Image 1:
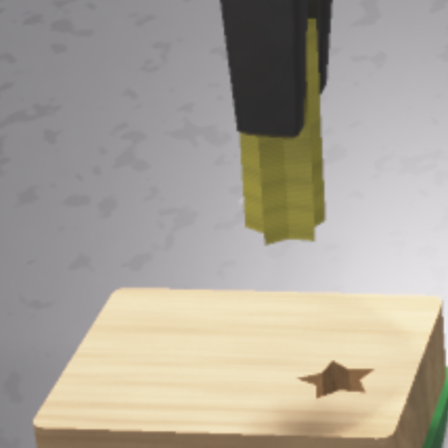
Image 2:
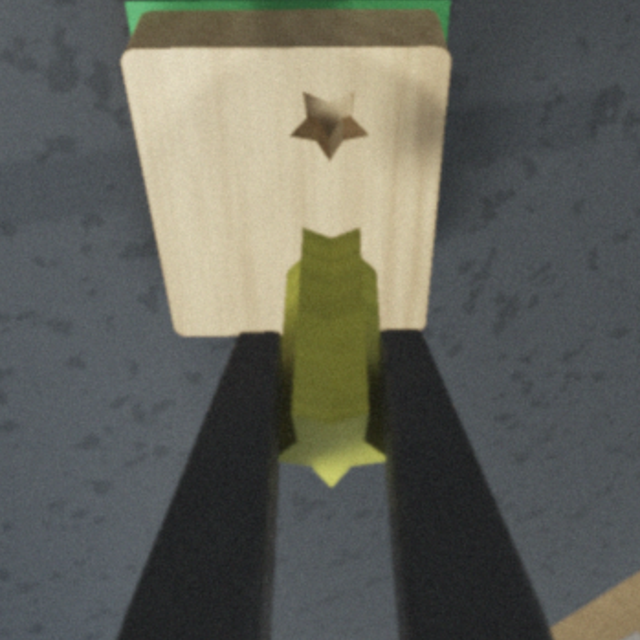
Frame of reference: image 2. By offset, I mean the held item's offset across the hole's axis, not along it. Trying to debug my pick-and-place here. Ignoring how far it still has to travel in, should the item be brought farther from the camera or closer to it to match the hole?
Closer

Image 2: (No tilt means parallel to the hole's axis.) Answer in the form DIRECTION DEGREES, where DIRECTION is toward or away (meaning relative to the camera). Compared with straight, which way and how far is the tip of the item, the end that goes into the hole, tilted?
away 2

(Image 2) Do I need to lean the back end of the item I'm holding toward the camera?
No.
